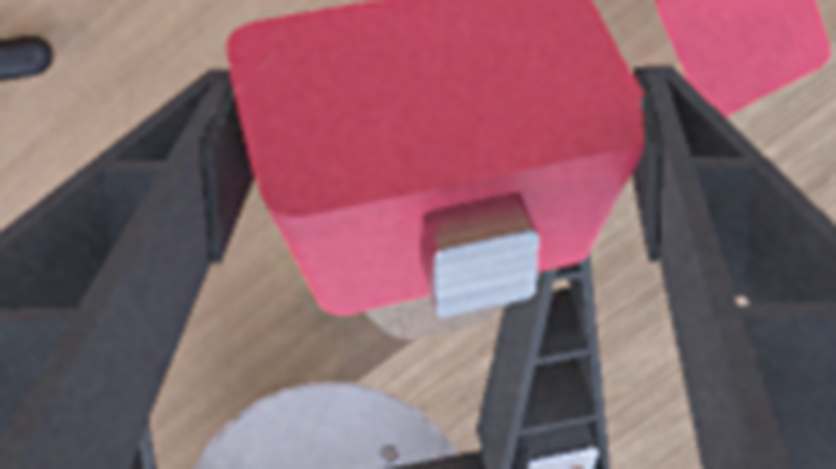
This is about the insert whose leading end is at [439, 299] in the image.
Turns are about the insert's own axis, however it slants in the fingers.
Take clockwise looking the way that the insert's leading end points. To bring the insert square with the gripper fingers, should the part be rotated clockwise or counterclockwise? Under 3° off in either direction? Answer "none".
clockwise
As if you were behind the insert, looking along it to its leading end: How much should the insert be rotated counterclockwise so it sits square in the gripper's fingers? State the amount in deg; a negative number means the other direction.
-17
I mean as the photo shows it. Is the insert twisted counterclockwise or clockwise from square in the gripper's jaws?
counterclockwise
